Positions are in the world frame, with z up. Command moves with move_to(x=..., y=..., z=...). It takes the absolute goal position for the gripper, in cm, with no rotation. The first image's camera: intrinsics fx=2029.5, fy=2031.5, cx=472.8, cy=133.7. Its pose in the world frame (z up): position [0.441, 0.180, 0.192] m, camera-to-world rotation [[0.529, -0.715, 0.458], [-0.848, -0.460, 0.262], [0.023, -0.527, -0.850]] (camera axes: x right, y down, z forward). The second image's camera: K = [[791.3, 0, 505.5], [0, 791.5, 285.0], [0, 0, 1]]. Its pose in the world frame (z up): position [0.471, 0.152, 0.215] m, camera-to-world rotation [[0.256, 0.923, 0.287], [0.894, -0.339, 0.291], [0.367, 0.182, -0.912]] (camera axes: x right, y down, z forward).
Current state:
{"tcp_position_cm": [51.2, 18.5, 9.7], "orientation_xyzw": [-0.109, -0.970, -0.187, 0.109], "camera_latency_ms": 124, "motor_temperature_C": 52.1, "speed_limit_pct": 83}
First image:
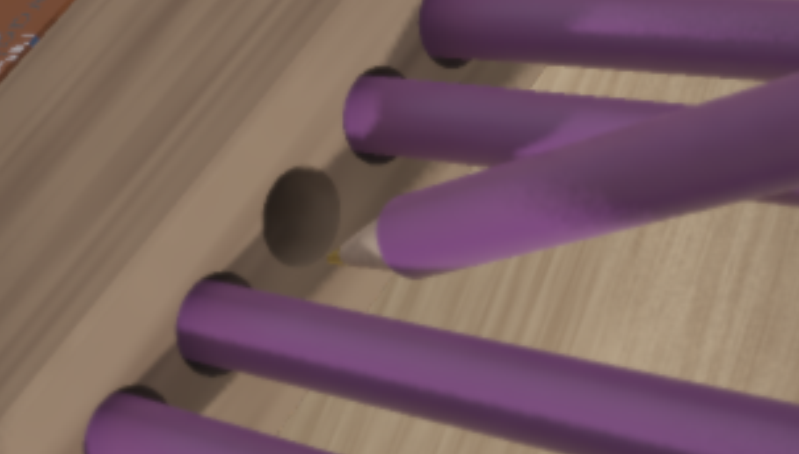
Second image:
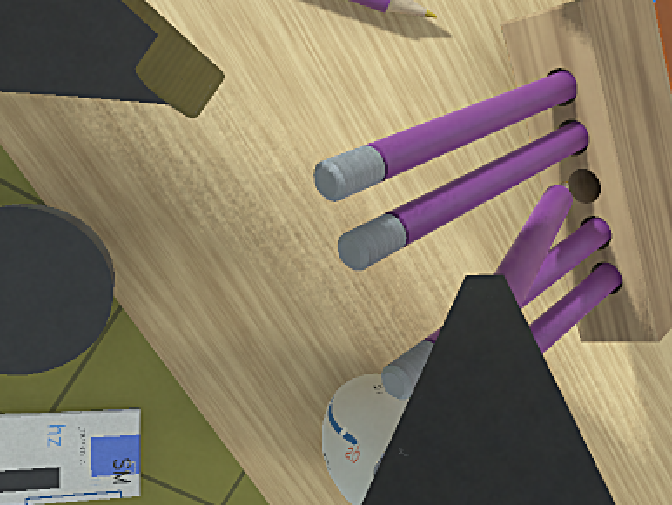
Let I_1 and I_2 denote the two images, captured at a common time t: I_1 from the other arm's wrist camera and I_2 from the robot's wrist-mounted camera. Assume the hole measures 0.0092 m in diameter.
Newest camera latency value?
124 ms
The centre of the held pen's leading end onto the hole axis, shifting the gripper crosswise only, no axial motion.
move_to(x=51.5, y=18.6, z=9.9)
